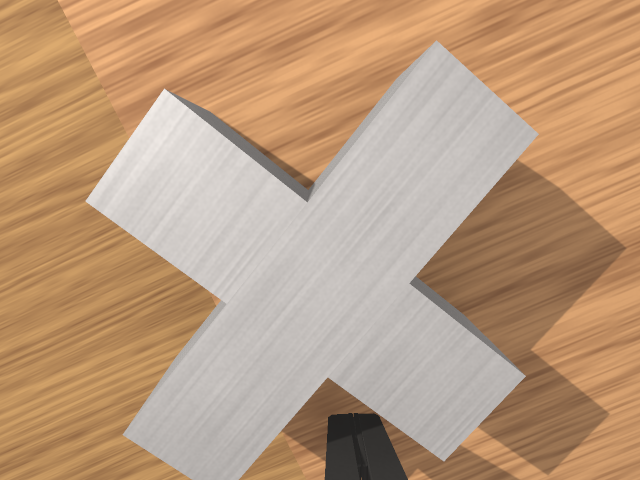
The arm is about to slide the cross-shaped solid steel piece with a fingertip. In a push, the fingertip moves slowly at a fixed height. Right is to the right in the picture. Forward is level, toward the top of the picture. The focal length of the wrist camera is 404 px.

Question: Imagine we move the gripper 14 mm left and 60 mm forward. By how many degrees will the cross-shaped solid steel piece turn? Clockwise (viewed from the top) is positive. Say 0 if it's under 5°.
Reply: 0
